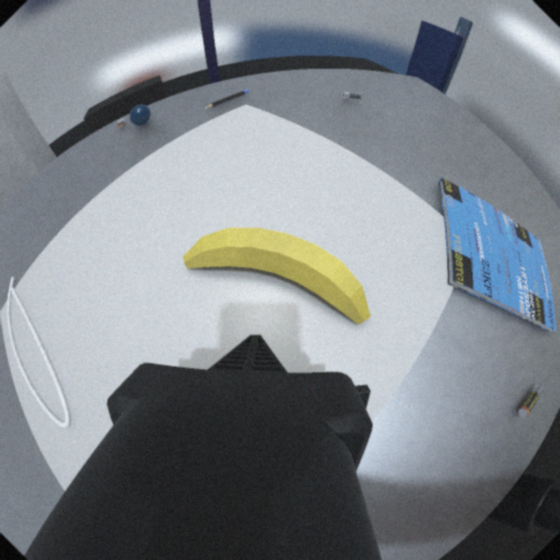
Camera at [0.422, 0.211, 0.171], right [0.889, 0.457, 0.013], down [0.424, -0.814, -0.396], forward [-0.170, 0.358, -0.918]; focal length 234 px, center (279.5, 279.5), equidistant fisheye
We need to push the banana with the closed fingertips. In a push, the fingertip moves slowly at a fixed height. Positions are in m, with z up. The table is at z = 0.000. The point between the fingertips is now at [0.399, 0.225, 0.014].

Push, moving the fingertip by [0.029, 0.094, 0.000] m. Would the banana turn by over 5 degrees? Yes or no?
Yes

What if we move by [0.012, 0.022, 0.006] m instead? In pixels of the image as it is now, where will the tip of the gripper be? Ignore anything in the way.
[287, 317]
